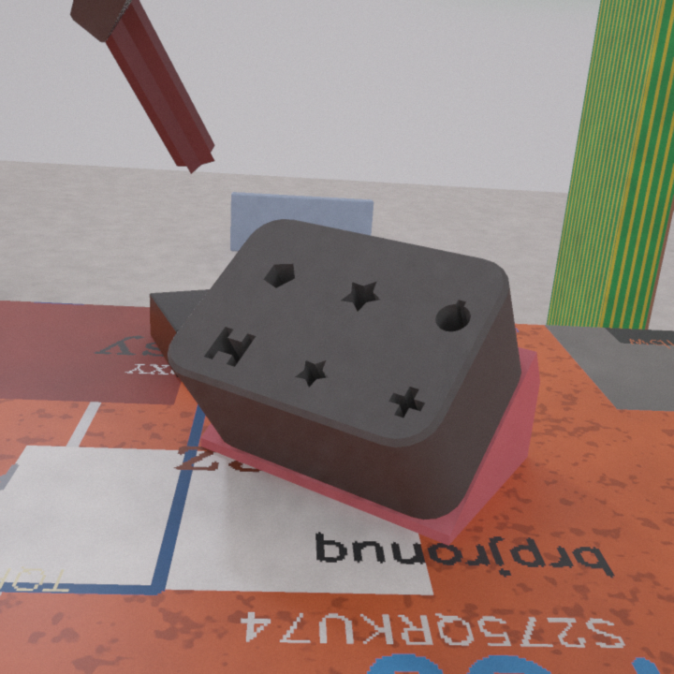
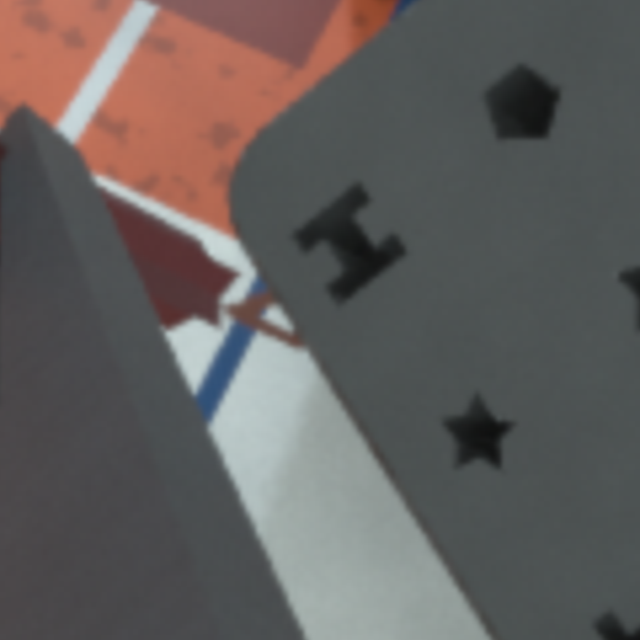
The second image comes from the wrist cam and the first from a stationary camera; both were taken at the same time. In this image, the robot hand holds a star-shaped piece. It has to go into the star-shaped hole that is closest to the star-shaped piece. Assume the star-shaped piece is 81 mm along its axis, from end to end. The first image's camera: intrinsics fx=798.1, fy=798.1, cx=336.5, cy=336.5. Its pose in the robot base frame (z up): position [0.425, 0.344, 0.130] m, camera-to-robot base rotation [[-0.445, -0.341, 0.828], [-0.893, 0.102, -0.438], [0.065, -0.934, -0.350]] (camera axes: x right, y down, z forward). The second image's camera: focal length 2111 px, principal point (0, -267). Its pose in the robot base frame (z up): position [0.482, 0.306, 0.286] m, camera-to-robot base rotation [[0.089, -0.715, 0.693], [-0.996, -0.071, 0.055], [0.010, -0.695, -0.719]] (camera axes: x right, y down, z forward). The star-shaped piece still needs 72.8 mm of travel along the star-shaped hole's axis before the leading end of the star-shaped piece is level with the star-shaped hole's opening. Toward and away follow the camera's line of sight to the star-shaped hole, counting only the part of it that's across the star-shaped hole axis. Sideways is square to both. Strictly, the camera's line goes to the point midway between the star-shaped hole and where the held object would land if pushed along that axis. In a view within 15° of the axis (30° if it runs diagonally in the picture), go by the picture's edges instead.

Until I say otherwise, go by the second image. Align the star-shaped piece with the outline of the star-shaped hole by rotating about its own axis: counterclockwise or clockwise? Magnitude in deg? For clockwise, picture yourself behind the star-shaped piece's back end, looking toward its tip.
0°
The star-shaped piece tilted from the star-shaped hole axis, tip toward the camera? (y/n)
yes
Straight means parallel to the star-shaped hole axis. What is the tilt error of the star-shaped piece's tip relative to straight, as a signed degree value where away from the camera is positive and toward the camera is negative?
-3°
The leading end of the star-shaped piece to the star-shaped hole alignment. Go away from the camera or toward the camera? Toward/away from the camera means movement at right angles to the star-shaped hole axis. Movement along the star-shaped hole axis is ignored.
toward
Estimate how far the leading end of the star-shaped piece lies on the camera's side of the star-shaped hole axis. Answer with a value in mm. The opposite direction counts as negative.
-3.2
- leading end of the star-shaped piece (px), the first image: (198, 159)
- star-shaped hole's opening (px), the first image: (312, 372)
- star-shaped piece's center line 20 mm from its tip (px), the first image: (152, 75)
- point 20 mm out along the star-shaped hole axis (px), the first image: (290, 326)
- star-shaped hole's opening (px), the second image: (477, 434)
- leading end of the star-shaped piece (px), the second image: (199, 290)
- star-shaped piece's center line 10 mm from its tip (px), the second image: (148, 264)
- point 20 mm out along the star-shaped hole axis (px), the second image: (418, 410)
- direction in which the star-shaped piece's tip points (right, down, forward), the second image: [0.54, 0.43, 0.73]
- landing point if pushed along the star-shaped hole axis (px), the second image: (460, 402)
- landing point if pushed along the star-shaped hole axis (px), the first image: (300, 367)
